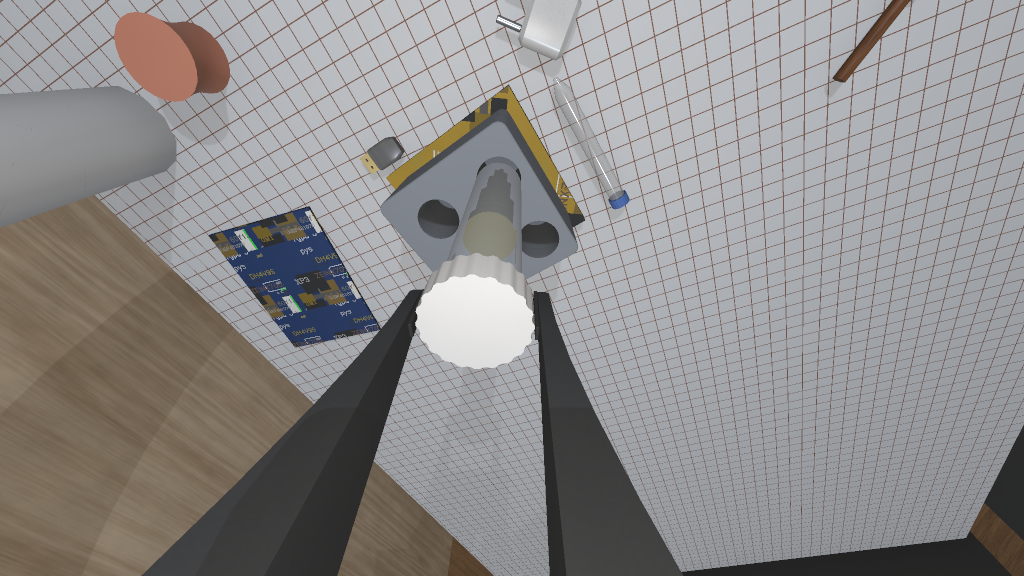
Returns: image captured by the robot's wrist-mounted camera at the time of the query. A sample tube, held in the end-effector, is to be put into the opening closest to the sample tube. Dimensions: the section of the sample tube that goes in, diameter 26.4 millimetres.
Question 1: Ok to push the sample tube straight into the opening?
Yes. It's lined up and straight, so push it straight in.
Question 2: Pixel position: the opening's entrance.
(498, 179)
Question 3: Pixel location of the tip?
(498, 185)
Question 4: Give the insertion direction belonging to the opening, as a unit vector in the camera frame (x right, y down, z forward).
[0.04, -0.54, 0.84]
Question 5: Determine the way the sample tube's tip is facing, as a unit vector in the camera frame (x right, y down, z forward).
[0.04, -0.54, 0.84]
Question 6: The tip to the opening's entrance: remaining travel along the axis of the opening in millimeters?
12.3 mm
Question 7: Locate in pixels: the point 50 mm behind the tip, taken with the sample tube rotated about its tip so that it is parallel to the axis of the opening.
(492, 218)
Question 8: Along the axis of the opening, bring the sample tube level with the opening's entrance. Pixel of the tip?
(499, 179)
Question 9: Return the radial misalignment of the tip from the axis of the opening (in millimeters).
0.3 mm
